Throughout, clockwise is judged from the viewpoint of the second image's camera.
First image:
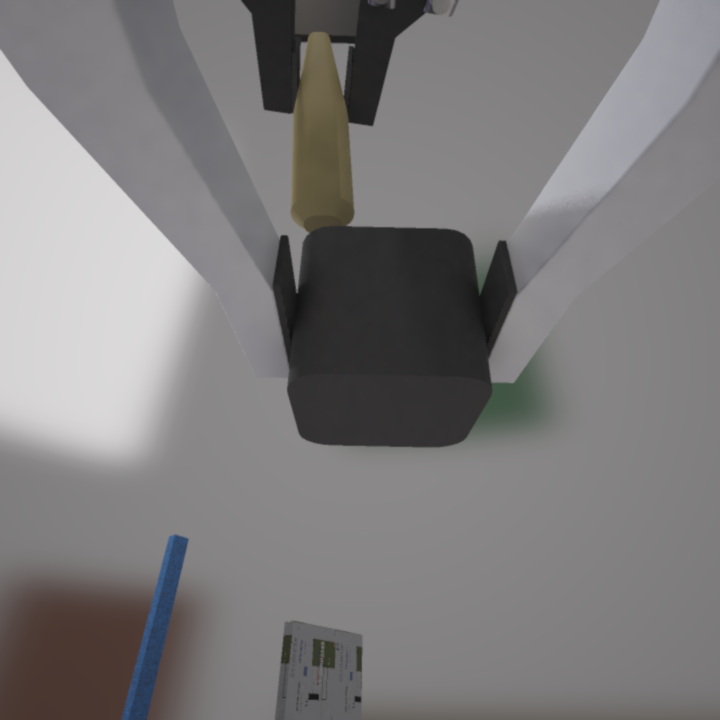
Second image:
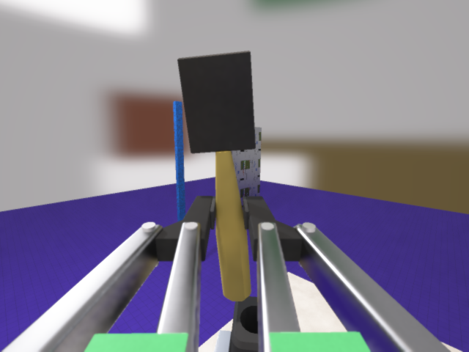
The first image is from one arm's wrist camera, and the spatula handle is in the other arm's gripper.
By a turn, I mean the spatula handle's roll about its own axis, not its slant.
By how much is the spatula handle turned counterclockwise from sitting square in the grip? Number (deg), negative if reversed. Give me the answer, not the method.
-4
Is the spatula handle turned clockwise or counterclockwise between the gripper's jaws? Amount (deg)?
Clockwise, 4°
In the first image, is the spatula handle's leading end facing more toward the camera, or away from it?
Toward
